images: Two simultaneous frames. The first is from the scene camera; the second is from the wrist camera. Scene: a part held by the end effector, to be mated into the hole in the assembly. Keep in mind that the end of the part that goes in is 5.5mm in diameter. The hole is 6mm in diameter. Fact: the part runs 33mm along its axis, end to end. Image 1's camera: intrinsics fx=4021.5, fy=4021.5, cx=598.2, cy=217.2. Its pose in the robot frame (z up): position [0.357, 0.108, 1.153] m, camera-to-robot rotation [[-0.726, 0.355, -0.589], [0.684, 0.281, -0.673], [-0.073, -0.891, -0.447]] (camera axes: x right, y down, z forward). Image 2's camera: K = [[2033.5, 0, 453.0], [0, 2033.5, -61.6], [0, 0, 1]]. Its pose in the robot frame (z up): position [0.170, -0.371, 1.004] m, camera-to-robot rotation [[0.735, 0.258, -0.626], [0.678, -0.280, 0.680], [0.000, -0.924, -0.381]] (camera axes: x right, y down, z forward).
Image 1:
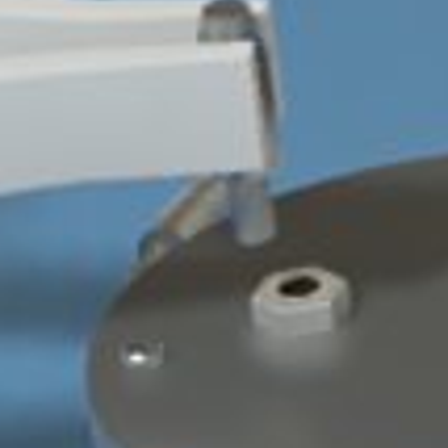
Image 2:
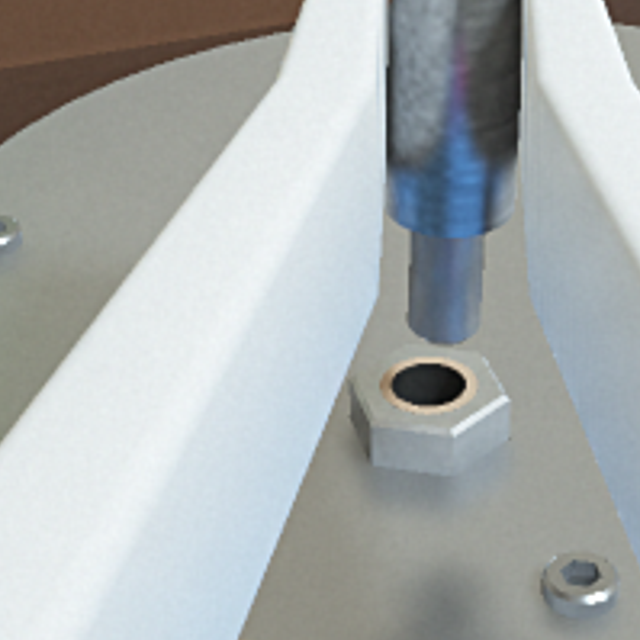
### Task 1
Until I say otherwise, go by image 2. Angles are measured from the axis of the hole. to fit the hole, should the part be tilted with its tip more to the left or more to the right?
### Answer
right
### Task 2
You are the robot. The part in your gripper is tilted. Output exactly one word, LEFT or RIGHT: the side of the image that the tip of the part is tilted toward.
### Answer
LEFT
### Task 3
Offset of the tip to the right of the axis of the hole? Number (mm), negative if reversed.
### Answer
1
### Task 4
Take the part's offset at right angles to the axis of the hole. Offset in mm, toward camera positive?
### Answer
5 mm
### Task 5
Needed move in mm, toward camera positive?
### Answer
-5 mm
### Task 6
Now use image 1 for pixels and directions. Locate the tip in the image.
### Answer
[256, 238]
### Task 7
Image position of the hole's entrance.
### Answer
[299, 287]
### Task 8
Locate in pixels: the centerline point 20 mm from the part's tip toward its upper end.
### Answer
[237, 102]
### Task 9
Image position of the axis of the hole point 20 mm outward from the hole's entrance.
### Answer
[282, 150]
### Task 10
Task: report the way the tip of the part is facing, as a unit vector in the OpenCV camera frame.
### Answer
[0.08, 0.87, 0.48]
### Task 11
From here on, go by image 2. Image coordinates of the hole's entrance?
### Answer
[428, 384]
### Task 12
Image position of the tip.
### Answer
[443, 331]
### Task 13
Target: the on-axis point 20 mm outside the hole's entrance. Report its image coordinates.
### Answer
[427, 161]
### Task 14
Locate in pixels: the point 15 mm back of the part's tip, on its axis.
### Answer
[450, 155]
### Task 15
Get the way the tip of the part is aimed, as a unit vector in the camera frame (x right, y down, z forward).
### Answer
[-0.04, 0.92, 0.38]
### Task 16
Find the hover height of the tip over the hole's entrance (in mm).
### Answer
8 mm
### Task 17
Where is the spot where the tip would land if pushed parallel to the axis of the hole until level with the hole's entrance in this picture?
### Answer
[443, 420]
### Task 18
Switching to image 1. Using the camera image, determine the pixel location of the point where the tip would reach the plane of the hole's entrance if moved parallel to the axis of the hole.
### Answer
[262, 292]
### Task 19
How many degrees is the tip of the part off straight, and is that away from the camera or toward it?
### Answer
2°, away from the camera
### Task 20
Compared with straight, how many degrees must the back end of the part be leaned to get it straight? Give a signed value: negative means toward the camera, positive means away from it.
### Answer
+2°
